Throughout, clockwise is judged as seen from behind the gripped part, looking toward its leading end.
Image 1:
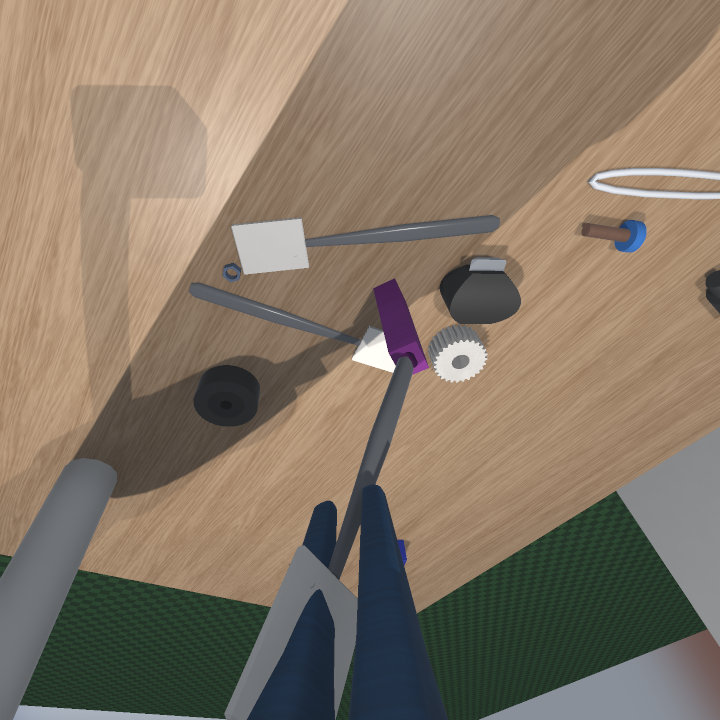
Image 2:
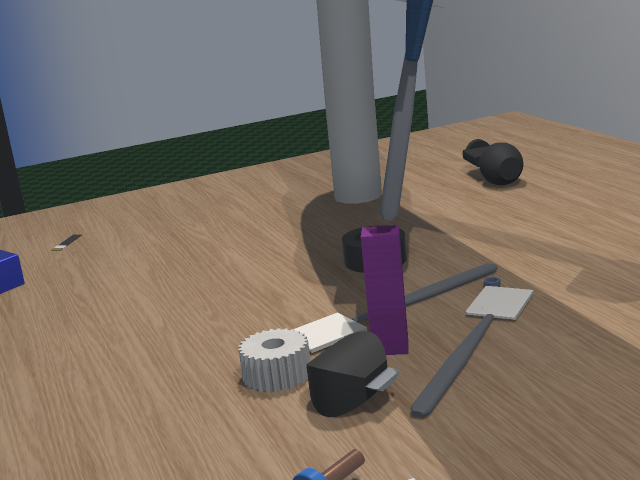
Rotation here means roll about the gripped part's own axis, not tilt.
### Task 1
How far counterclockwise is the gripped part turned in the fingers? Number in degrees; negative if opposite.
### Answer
+9.3
